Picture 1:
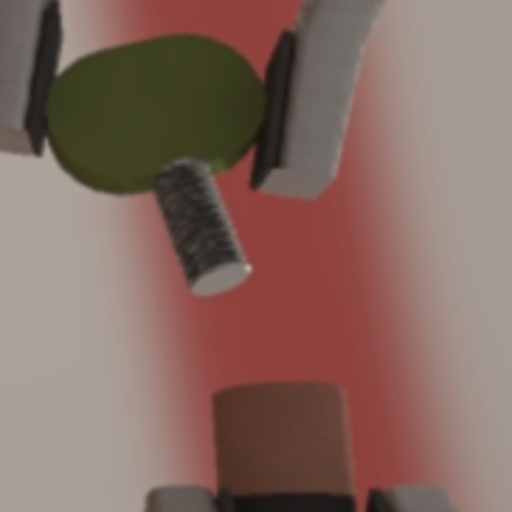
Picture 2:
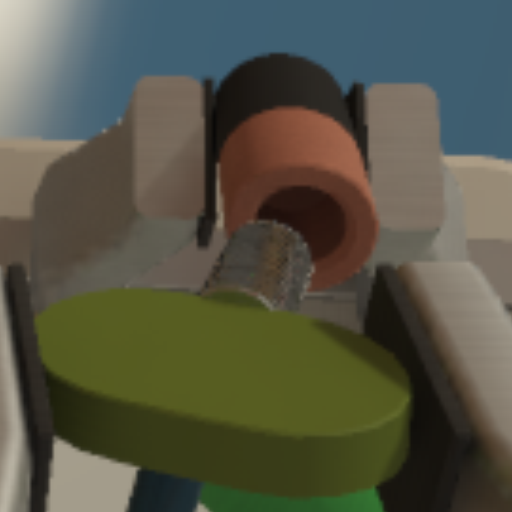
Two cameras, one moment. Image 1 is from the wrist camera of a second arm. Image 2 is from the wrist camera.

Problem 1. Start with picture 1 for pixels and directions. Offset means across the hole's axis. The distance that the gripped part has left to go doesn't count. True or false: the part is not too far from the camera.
False
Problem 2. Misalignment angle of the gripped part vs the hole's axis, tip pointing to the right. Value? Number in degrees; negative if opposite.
16
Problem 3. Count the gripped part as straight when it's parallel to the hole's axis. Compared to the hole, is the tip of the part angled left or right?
Right.
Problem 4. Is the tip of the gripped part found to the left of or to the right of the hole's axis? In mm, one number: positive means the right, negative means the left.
-7.0
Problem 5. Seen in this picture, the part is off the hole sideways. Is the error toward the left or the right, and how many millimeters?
Toward the left, 7.0 mm
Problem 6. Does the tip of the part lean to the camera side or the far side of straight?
It leans to the camera side, by 6°.
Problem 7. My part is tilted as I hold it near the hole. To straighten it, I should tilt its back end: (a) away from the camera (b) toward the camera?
b
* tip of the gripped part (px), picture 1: [220, 281]
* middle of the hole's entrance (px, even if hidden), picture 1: [277, 392]
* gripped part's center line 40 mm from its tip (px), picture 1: [137, 69]
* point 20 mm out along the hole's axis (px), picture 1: [266, 255]
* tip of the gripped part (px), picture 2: [268, 260]
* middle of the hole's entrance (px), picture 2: [301, 229]
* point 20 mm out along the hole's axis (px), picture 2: [320, 325]
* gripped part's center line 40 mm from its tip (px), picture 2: [191, 426]
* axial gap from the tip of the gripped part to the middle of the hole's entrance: 17.9 mm
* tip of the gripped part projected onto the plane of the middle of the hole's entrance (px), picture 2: [256, 179]
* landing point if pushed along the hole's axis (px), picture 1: [228, 400]
